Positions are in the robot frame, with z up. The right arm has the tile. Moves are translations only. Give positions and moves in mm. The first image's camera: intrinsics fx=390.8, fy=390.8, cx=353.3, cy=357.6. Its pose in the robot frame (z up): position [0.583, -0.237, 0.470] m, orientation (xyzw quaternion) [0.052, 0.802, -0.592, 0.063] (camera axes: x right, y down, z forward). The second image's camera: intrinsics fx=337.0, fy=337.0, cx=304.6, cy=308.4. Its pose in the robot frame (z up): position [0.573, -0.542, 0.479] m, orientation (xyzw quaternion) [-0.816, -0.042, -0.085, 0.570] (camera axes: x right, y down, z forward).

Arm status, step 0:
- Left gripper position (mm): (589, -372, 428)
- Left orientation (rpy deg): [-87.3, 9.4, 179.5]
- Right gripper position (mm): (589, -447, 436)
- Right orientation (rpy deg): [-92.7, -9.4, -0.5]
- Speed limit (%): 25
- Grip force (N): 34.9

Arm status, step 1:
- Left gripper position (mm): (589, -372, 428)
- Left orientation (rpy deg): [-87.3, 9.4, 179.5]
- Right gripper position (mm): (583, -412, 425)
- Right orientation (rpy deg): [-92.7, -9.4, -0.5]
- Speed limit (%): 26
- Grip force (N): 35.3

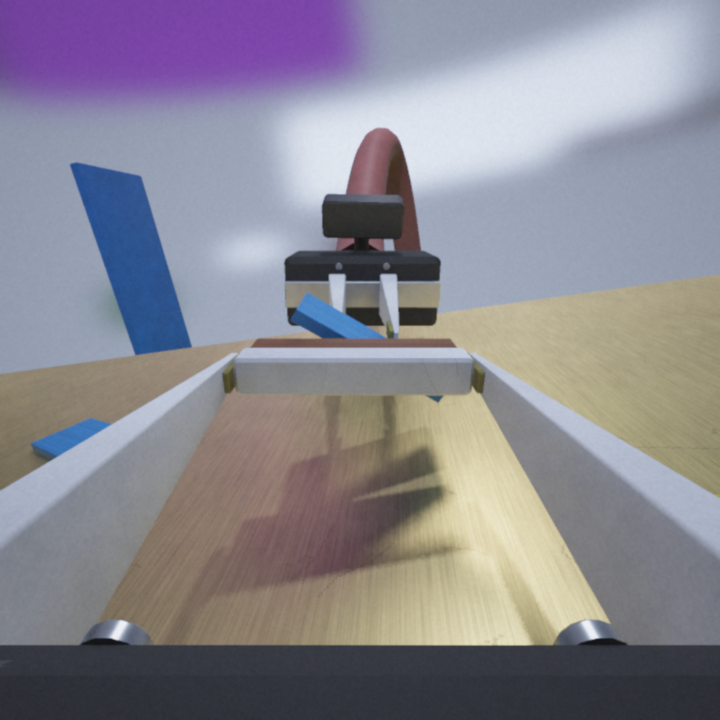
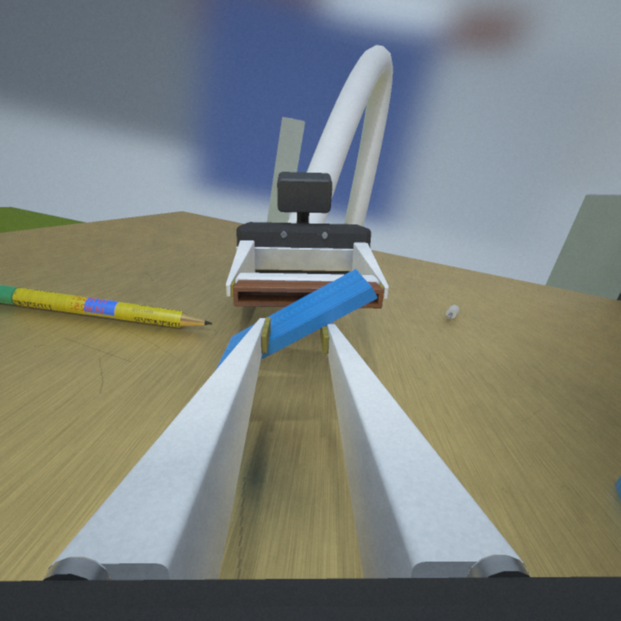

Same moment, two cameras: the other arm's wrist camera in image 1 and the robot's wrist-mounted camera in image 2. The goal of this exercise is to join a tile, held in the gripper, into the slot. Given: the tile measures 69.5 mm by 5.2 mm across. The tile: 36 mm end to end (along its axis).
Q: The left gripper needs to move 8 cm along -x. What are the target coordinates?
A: (509, -372, 428)

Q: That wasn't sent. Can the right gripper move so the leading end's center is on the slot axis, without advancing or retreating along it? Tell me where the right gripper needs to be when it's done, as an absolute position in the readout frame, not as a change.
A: (589, -412, 430)
